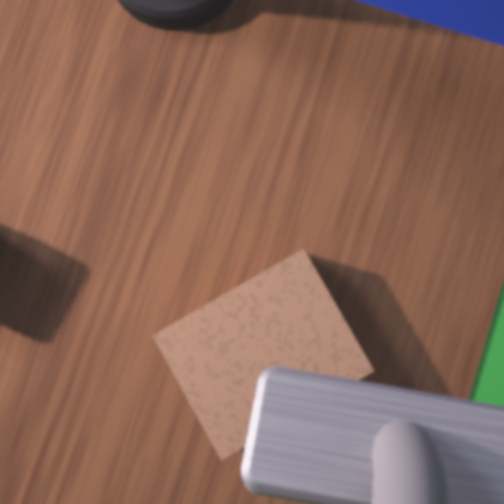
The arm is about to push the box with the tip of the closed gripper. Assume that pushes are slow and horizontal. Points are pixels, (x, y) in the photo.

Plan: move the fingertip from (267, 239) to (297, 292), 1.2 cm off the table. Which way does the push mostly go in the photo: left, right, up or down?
down

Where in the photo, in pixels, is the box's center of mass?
(264, 349)

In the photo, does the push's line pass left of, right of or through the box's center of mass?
Right of it

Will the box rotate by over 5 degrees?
Yes
